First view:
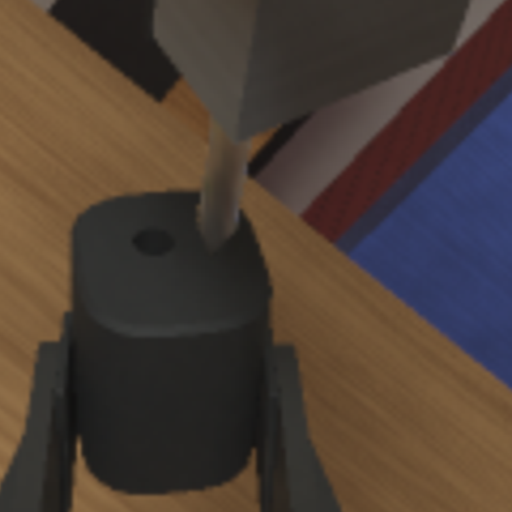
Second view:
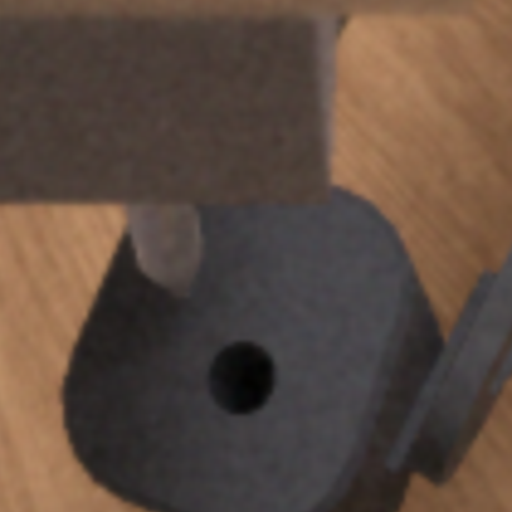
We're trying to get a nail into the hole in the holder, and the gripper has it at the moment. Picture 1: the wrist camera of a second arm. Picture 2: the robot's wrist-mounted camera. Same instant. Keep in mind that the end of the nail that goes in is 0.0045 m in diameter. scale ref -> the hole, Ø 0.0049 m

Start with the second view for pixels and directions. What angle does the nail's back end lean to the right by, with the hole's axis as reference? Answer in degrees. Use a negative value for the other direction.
+5
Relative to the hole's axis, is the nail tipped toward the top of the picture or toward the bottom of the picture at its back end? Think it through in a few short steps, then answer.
Tip at (181, 293)
10 mm back along its center line: (165, 230)
If it were straight, that would be at (147, 262)
The difference has a component of 33.1 px toward the top of the picture
At about 15.3 px/mm, that's 33.1 / 15.3 = 2.2 mm
Its back end leans asin(2.2 / 10) = 13° that way, so its tip points toward the bottom of the picture
Answer: Up
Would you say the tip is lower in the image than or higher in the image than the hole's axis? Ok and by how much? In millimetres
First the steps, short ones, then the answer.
Tip at (181, 293), hole at (242, 377)
Gap along the axis ≈ 0.6 mm
Pushed straight in, it lands at (183, 294)
Its miss has a component of 84.0 px toward the top of the picture
Scale that way ≈ 14.73 px/mm
Offset = 84.0 / 14.73 = 5.7 mm
Answer: 5.7 mm higher
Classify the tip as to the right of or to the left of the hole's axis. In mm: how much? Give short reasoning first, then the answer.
Tip at (181, 293), hole at (242, 377)
Gap along the axis ≈ 0.6 mm
Pushed straight in, it lands at (183, 294)
Its miss has a component of 63.5 px to the left
Scale that way ≈ 13.81 px/mm
Offset = 63.5 / 13.81 = 4.6 mm
Answer: 4.6 mm left
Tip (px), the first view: (211, 254)
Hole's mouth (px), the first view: (153, 242)
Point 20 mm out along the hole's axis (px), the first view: (159, 106)
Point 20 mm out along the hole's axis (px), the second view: (177, 324)
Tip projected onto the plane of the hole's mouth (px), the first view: (211, 258)
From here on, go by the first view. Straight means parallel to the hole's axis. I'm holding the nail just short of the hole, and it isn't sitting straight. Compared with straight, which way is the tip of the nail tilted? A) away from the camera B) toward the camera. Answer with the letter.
A
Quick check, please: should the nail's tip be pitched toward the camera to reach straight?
Yes
